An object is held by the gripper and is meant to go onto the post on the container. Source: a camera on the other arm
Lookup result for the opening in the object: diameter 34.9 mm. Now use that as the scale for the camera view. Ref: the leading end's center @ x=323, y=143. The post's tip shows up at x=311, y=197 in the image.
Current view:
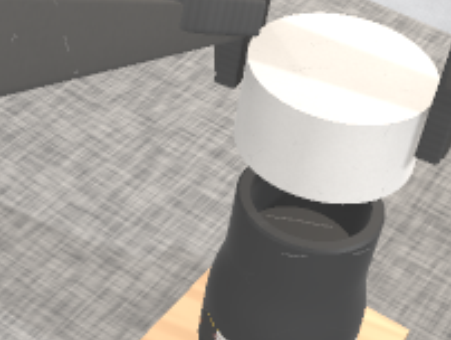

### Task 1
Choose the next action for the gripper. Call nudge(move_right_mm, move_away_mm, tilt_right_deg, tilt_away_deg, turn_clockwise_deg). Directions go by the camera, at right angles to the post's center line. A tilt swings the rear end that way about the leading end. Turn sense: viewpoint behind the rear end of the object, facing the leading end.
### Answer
nudge(0.4, 0.4, 0, 0, 0)
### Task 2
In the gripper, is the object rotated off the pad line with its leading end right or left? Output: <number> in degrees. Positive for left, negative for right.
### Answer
-0.5
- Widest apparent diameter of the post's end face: 146 px
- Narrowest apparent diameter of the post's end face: 93 px
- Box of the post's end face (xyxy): [239, 151, 382, 249]
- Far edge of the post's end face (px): x=322, y=154
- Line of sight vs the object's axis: 52.6°
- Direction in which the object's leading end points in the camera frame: [-0.08, 0.76, 0.64]
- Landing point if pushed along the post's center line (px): x=308, y=198
